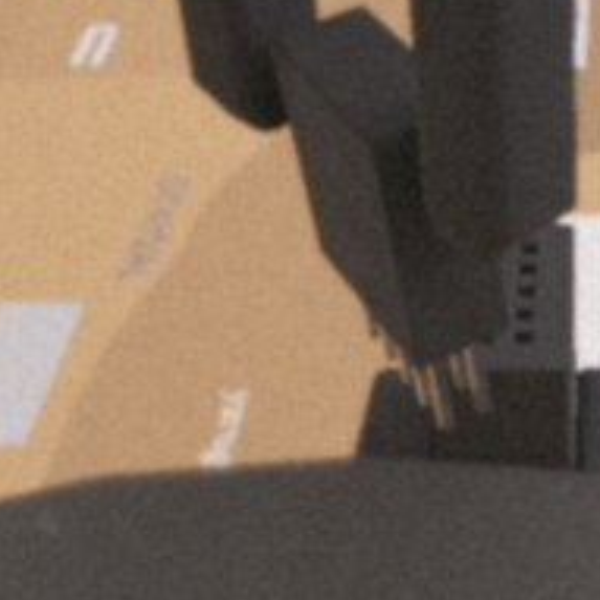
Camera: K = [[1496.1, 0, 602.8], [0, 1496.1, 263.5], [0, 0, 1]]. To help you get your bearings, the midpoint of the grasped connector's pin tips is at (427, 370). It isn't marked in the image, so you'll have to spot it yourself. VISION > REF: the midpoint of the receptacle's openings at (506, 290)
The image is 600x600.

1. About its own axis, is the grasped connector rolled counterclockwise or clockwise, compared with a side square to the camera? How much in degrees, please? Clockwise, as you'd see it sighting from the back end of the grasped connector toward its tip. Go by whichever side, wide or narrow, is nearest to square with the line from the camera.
19.4° counterclockwise

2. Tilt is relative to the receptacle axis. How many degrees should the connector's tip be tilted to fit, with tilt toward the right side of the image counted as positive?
-4.5°

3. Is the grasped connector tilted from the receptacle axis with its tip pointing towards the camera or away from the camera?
away

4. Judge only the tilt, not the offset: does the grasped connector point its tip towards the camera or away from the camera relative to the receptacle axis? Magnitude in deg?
3.3° away

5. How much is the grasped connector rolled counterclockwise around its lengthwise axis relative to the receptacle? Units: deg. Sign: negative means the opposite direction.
+32.1

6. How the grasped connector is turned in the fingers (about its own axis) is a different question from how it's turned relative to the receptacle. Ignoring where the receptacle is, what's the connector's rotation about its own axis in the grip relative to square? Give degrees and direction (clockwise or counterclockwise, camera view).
15.0° clockwise

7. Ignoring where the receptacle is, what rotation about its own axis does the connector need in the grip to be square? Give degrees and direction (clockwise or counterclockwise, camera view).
15.0° counterclockwise

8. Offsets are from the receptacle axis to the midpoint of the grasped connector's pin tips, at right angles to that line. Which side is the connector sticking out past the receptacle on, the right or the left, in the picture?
left

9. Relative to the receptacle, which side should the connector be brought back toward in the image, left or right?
Right

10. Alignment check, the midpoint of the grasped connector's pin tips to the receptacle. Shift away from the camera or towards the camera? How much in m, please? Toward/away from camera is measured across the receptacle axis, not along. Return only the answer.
0.0085 m away

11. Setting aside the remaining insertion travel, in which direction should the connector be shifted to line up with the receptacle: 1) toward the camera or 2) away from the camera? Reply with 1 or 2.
2

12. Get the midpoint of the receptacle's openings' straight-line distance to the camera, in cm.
10.3 cm

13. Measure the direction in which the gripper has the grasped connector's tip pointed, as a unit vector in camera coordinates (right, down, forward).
[0.07, 0.77, 0.63]

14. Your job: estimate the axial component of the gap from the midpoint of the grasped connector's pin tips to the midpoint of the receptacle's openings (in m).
0.0004

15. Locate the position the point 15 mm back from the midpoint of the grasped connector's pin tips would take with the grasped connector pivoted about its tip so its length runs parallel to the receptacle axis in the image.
(409, 169)

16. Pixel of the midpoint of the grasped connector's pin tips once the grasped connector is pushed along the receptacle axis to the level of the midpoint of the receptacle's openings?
(428, 375)
